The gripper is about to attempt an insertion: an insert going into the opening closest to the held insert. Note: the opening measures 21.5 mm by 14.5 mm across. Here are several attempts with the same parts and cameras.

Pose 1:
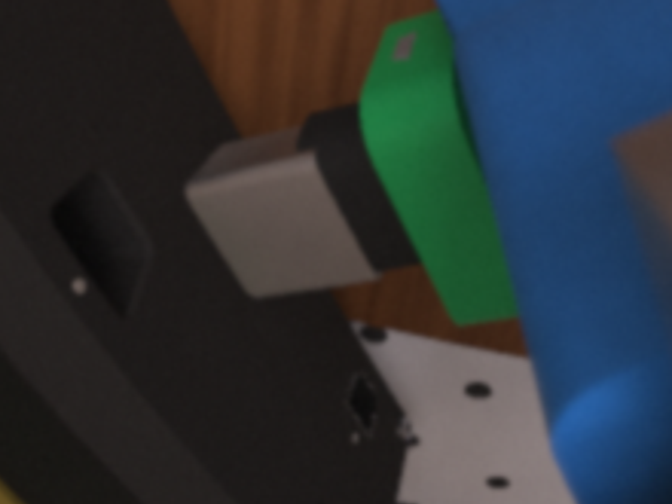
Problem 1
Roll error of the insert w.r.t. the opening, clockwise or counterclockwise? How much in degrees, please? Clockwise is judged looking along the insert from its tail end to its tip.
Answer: 0 degrees
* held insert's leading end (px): (233, 216)
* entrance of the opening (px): (108, 238)
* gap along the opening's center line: 23.7 mm

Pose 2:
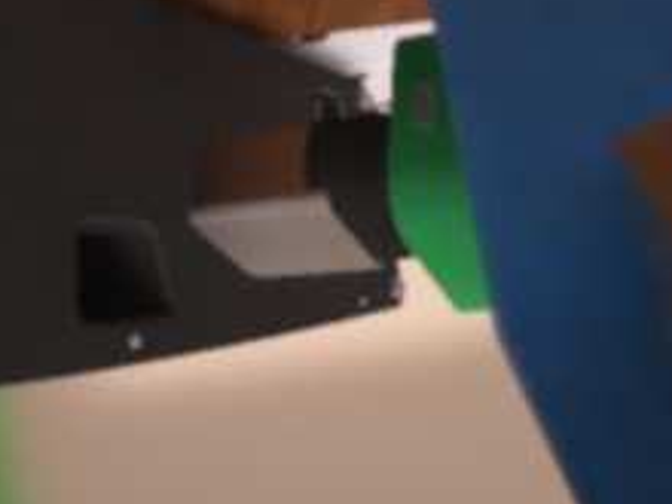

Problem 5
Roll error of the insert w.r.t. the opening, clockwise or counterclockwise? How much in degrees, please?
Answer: 24 degrees clockwise
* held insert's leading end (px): (227, 206)
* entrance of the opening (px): (124, 270)
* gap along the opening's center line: 20.3 mm

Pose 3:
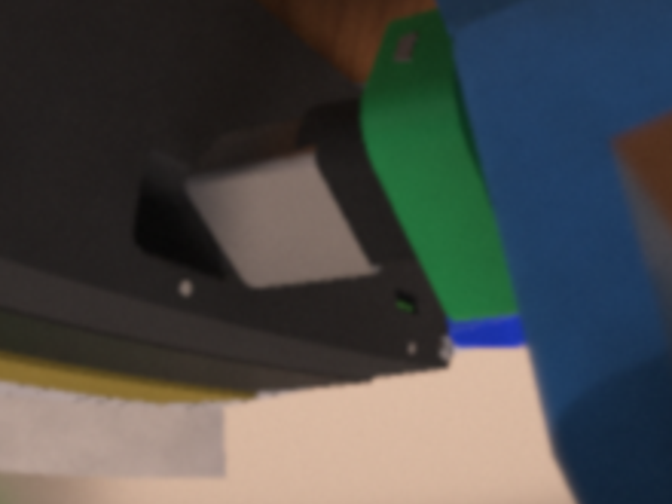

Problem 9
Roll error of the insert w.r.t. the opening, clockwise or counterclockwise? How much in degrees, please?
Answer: 33 degrees clockwise
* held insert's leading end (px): (231, 206)
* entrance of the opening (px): (184, 215)
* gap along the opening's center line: 8.4 mm

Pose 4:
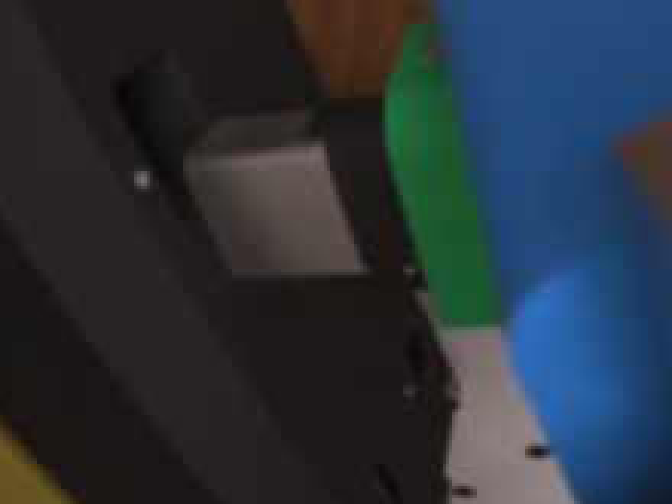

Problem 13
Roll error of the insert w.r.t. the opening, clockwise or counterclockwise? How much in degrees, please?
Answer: 0 degrees
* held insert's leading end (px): (223, 193)
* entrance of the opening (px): (174, 130)
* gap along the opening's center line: 1.2 mm

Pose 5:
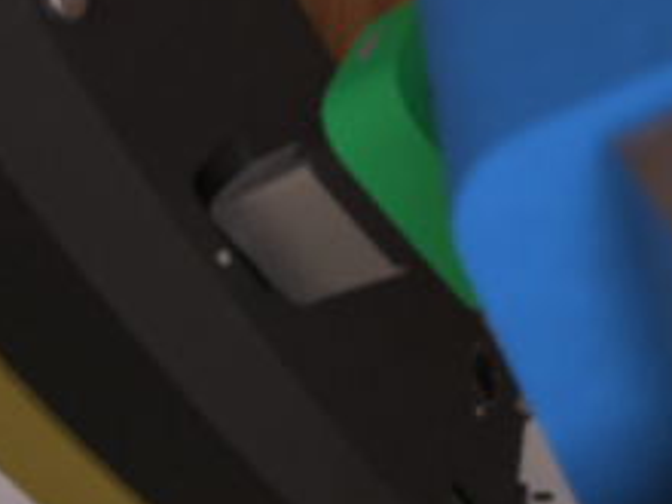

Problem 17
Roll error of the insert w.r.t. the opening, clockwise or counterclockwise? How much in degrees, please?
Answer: 0 degrees
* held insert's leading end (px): (269, 230)
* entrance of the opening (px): (248, 208)
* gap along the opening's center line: 2.8 mm

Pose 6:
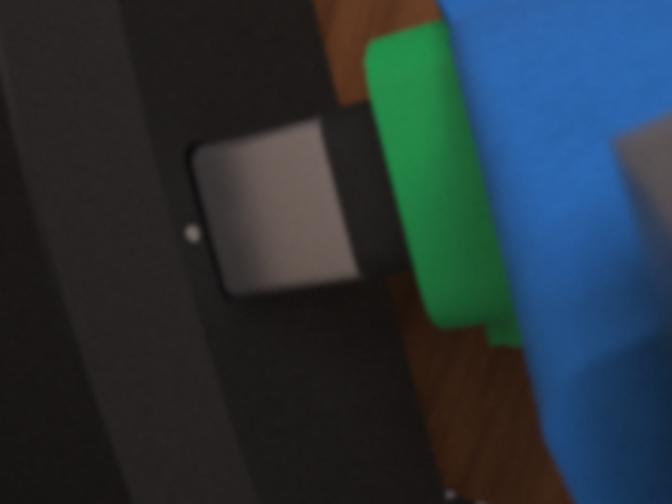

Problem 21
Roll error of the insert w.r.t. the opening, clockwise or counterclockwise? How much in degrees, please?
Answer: 1 degree clockwise
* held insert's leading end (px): (233, 216)
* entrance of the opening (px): (232, 216)
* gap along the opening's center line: 0.1 mm
